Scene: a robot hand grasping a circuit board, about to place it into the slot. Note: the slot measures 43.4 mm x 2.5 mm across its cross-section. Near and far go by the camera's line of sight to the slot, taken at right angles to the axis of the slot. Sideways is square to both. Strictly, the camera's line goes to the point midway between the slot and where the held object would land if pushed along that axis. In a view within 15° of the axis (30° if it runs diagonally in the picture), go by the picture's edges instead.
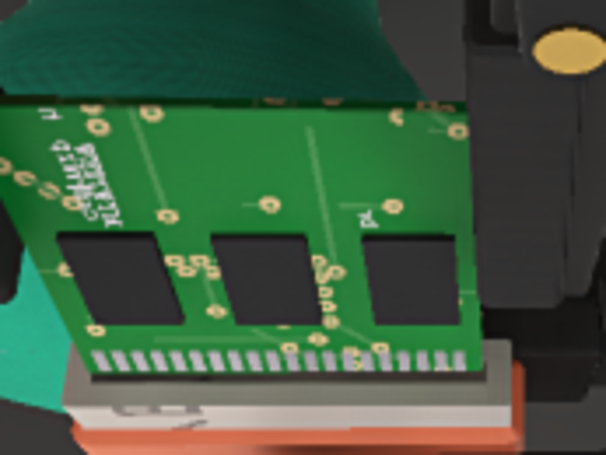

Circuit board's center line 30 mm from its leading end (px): (238, 175)
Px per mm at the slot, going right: 9.2
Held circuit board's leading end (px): (289, 366)
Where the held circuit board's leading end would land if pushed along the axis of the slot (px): (292, 374)
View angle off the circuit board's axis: 37°
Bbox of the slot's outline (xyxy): [90, 362, 487, 383]
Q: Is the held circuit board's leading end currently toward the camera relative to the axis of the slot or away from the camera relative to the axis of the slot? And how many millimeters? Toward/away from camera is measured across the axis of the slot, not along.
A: Toward, 0.2 mm
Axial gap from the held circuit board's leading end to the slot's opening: 2.2 mm
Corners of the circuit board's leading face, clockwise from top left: (93, 361), (480, 360), (480, 372), (90, 373)
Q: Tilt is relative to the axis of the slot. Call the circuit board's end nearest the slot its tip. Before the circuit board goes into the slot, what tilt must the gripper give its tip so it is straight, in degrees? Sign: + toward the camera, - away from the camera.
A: -12°
